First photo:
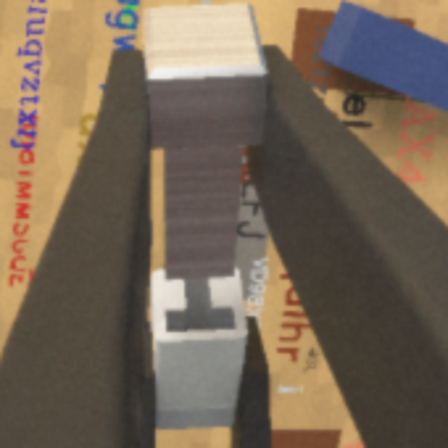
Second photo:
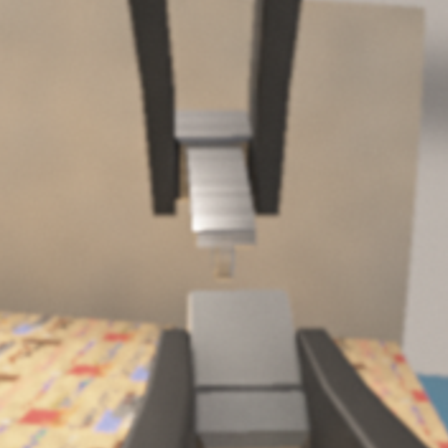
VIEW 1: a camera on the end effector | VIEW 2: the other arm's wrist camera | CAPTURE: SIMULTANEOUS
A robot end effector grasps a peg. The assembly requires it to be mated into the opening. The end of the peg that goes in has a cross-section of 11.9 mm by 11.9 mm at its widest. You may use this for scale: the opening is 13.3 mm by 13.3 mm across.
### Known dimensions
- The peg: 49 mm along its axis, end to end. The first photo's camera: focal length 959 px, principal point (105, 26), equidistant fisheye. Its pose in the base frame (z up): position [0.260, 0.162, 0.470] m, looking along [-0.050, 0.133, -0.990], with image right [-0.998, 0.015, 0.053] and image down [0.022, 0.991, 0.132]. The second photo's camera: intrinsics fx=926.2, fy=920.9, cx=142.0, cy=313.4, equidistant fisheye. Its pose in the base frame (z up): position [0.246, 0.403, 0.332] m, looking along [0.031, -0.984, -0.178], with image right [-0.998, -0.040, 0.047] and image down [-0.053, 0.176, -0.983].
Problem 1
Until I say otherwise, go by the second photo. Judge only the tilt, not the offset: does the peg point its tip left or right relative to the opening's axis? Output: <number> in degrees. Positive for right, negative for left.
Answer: 1
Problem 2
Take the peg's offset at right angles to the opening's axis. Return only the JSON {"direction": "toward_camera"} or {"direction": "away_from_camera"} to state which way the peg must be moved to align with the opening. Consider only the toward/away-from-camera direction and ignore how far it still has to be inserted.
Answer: {"direction": "away_from_camera"}
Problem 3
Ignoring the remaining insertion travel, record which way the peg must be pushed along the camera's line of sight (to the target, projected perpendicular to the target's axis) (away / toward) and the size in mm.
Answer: Away, 3.2 mm
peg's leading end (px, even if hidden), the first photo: (197, 254)
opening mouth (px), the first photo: (198, 303)
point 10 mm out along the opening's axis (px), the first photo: (200, 271)
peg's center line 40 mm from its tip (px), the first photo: (202, 82)
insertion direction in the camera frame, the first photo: [0.03, 0.81, 0.59]
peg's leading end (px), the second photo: (224, 256)
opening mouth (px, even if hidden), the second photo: (236, 328)
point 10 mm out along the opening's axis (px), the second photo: (233, 295)
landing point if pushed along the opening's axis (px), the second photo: (230, 315)
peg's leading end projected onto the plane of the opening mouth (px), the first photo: (193, 316)
